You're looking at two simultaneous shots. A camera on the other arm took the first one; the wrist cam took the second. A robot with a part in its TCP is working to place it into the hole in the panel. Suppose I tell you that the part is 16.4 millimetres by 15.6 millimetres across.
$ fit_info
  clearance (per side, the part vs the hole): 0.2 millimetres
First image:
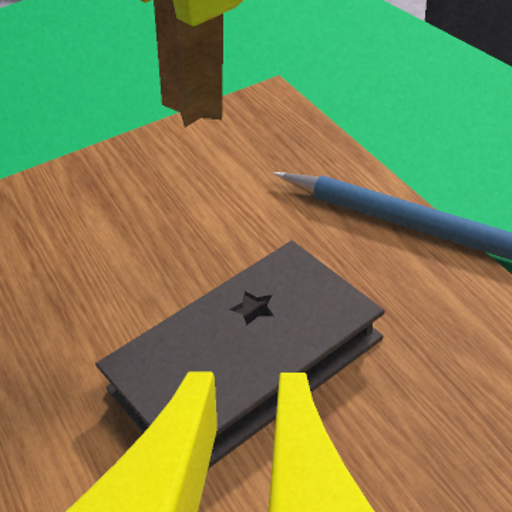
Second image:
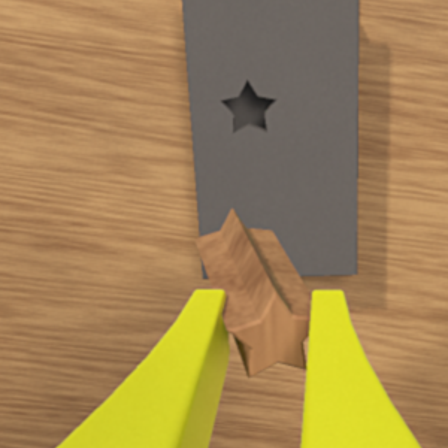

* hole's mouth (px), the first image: [253, 307]
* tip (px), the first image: [195, 107]
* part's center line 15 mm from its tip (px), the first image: [193, 59]
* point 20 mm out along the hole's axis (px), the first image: [247, 267]
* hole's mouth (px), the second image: [248, 109]
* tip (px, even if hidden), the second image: [233, 245]
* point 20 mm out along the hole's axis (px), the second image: [245, 126]
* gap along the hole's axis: 84.8 mm
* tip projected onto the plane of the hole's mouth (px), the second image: [249, 137]
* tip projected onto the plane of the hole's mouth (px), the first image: [234, 319]
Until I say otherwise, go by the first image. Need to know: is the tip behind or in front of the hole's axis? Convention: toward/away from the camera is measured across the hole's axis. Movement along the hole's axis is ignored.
in front
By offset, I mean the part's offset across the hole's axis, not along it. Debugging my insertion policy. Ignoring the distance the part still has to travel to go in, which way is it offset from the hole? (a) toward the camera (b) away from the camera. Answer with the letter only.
a
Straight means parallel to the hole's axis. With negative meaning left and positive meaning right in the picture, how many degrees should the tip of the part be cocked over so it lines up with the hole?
7°
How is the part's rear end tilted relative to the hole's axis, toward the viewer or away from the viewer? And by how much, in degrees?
11° toward
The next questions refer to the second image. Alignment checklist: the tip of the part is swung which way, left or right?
left
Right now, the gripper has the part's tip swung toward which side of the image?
Left
